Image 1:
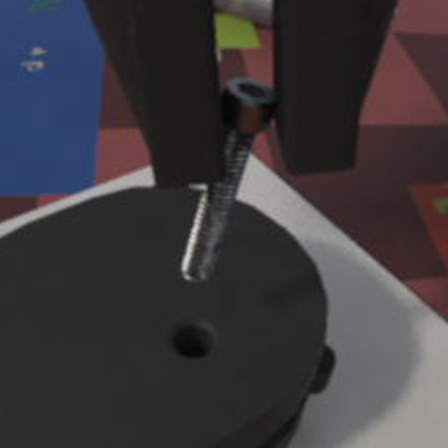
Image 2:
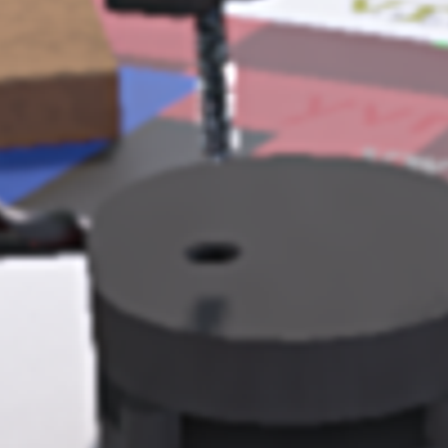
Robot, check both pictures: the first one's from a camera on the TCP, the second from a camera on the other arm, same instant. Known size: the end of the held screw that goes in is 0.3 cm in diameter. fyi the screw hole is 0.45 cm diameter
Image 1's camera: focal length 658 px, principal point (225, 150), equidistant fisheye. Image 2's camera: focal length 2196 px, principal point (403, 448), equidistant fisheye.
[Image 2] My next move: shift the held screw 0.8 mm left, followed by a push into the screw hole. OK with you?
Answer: No. Swing the held screw's top 2° right and 12° away from the camera, pivoting on its tip. Then make that move, and guide it straight in.
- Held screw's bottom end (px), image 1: (195, 272)
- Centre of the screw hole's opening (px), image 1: (193, 338)
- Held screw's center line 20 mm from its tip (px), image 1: (250, 95)
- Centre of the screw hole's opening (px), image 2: (212, 253)
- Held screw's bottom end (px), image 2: (219, 153)
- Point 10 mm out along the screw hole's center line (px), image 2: (209, 149)
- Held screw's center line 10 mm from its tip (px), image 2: (212, 55)
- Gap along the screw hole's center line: 9.7 mm
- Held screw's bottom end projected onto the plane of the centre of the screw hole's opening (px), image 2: (221, 254)
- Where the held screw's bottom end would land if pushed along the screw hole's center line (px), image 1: (192, 332)
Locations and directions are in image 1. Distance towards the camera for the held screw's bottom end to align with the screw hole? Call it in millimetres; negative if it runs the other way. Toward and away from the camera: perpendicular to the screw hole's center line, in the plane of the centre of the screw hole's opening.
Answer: 0.9
